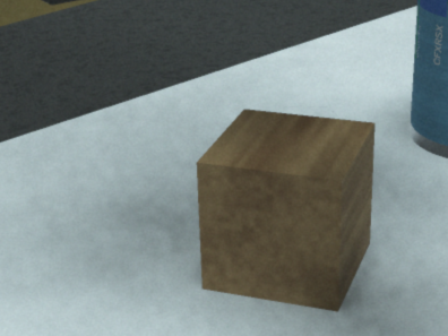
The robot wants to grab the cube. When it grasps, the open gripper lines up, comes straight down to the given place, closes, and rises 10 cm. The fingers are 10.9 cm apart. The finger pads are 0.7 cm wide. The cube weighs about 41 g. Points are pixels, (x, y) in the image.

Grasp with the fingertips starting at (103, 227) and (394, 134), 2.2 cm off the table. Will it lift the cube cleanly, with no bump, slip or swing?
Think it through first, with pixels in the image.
Way in: clear.
The fingers overlap it by 1.9 cm from their tips.
They meet a corner or a slope.
That's too steep for friction to hold.
Answer: No.
